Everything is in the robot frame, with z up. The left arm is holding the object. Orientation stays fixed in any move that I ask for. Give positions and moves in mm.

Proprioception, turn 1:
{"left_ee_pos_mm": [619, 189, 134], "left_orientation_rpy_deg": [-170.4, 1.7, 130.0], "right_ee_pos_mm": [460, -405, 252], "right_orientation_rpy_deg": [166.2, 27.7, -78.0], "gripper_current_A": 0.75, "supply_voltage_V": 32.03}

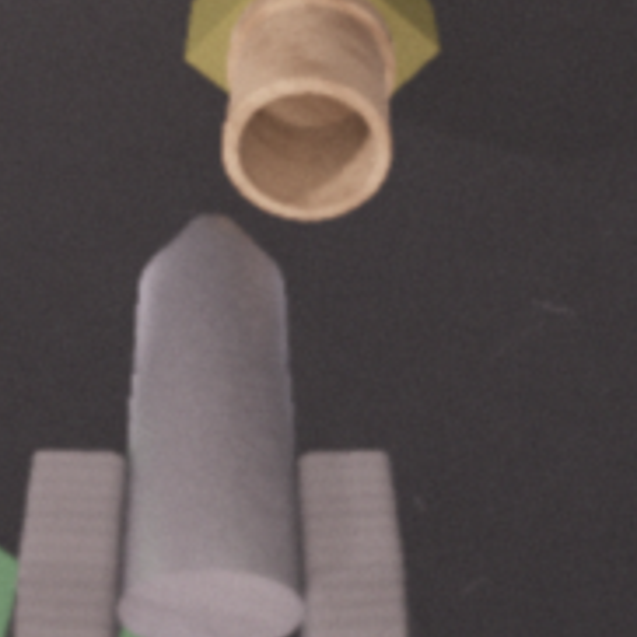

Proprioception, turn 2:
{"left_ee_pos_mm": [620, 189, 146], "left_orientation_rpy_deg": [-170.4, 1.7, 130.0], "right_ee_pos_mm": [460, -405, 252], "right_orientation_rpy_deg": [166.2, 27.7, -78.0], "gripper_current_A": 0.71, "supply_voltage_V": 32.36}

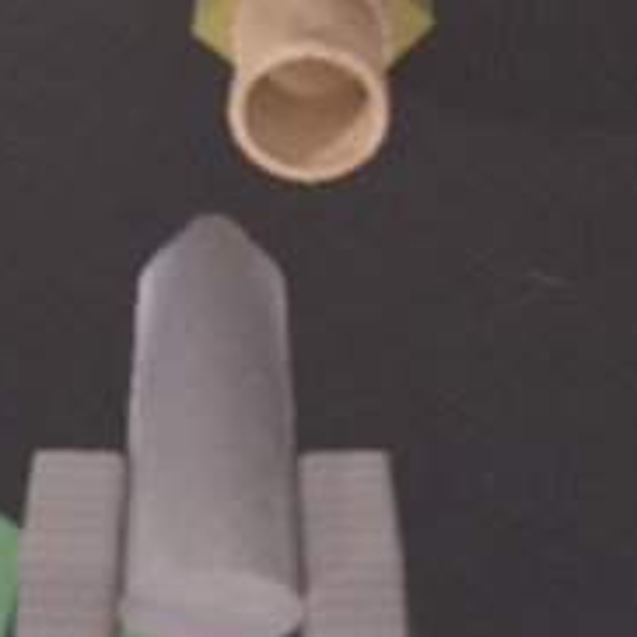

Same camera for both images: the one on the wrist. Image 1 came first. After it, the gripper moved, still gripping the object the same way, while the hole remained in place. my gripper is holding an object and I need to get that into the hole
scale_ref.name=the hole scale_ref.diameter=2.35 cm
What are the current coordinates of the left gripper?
[620, 189, 146]
